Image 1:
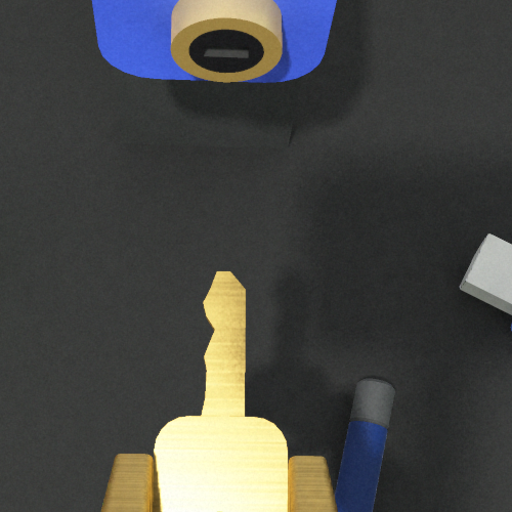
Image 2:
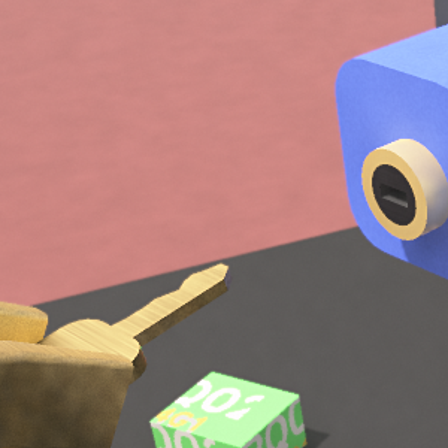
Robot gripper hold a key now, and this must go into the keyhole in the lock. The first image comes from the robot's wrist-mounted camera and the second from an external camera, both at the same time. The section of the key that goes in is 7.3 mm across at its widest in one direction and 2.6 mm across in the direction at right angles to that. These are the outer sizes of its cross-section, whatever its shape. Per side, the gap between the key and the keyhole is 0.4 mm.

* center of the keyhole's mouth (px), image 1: (226, 51)
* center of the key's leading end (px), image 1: (223, 273)
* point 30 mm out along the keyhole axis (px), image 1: (224, 207)
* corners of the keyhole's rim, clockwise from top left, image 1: (203, 45), (249, 47), (248, 58), (203, 56)
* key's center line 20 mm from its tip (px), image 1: (221, 395)
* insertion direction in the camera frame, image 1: [0.00, -0.95, 0.30]
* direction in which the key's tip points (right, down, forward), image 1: [0.01, -0.99, 0.16]
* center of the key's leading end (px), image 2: (226, 271)
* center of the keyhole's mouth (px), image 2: (393, 195)
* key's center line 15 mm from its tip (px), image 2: (161, 313)
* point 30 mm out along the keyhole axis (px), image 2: (277, 248)
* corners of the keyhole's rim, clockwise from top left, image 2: (379, 182), (406, 192), (407, 207), (381, 197)
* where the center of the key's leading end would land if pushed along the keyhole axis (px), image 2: (393, 195)
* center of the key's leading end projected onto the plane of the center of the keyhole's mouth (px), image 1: (226, 51)

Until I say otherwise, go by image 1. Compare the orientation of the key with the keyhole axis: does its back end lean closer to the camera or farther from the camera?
farther

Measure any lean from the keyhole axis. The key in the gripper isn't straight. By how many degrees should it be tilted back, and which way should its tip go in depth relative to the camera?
9°, tip away from the camera

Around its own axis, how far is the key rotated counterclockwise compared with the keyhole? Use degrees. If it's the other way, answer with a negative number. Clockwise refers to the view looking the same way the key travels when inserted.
+2

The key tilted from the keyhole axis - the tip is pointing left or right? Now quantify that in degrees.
0°

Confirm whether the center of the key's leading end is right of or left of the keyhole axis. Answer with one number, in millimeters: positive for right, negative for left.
0
